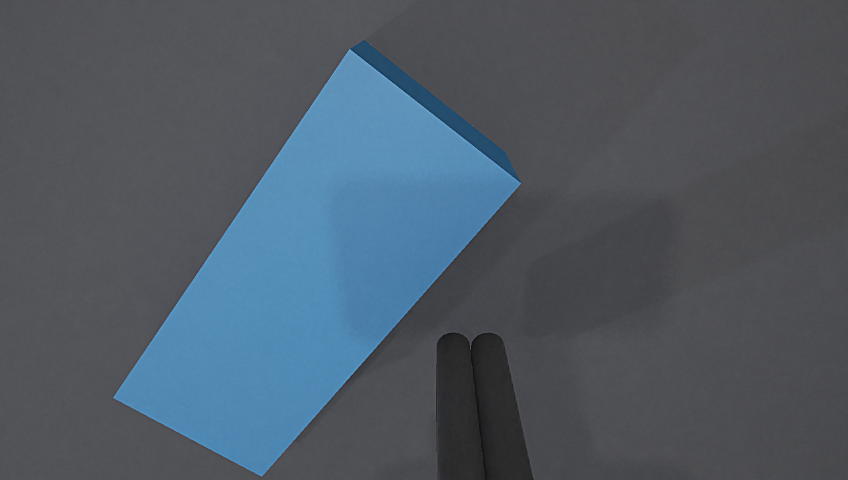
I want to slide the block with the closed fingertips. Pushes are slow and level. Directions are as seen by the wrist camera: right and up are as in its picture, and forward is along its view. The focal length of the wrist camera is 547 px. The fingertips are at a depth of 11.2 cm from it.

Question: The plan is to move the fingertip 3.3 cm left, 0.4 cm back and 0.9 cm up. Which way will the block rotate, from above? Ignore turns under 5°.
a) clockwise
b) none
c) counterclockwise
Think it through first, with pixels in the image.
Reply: The push goes from [469, 371] to [305, 331].
In the image, it goes mostly left.
The center of mass is at [308, 275].
The push's line passes below the center of mass.
Pushing left, below the center of mass, turns it clockwise.
Answer: a

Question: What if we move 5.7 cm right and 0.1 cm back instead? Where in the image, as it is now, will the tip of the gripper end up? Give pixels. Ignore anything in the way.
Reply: [748, 372]
